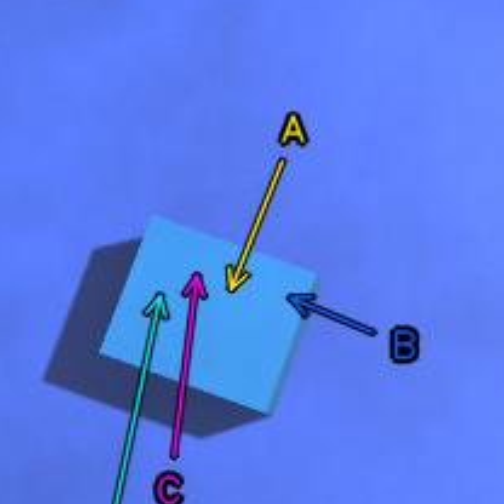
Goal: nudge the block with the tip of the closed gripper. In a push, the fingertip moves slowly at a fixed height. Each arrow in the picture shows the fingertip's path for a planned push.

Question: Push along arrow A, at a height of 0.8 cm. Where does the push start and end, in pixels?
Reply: From (282, 160) to (231, 288)

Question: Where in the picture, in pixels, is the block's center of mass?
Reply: (214, 317)

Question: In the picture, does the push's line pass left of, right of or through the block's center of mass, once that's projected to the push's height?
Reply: Through it

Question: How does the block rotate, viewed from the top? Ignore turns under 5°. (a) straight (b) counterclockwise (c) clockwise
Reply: a
